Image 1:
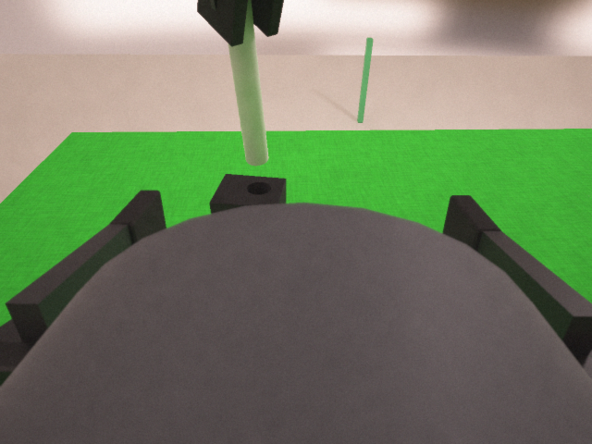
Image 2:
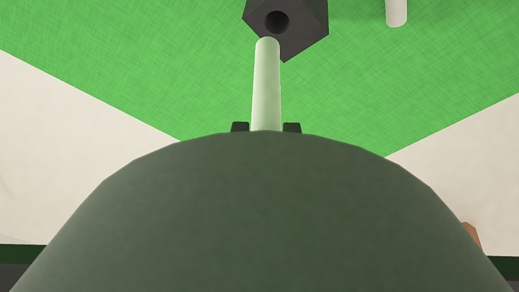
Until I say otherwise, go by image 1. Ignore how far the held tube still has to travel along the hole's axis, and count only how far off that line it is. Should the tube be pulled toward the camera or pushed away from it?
pulled

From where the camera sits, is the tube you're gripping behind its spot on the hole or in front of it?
Behind

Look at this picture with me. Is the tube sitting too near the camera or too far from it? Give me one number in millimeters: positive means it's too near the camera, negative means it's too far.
-5.8 mm

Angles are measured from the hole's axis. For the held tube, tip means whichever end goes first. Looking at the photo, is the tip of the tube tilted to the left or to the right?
To the right.

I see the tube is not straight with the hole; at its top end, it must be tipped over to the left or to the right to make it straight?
It must be tipped to the right.

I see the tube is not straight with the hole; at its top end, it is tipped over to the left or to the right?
It is tipped to the left.

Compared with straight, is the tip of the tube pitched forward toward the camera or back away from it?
The tip is pitched back away from the camera.

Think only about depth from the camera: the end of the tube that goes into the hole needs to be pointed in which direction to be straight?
Toward the camera

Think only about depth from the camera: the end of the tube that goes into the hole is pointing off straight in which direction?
Away from the camera
